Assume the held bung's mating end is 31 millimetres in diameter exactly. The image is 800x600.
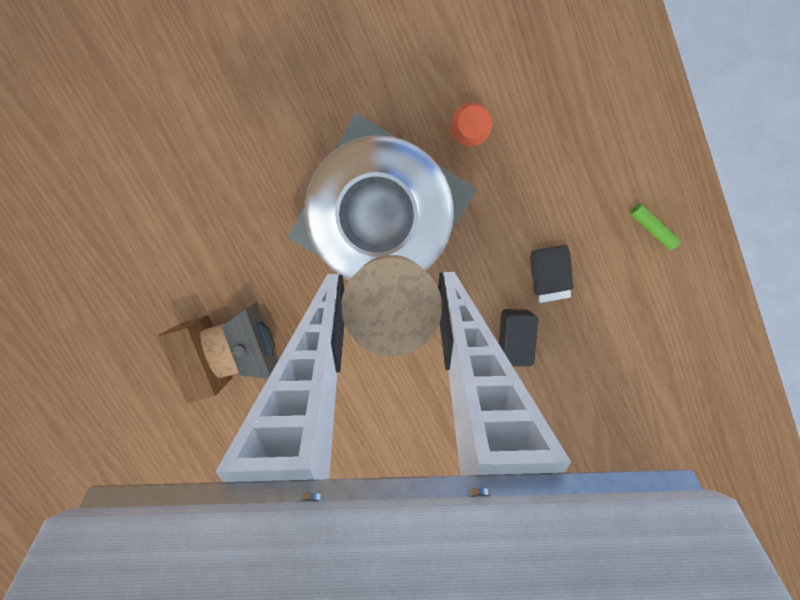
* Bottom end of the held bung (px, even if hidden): (391, 287)

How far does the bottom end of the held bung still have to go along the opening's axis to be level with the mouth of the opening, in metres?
Unclear from nearly end-on: probably 0.0000 to 0.0190 m. A side view would help.
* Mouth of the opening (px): (376, 215)

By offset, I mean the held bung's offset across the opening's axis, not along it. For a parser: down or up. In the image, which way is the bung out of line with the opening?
down

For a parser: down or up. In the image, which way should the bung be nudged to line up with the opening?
up
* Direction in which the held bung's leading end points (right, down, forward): [-0.02, -0.20, 0.98]
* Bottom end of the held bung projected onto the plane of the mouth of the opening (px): (391, 282)
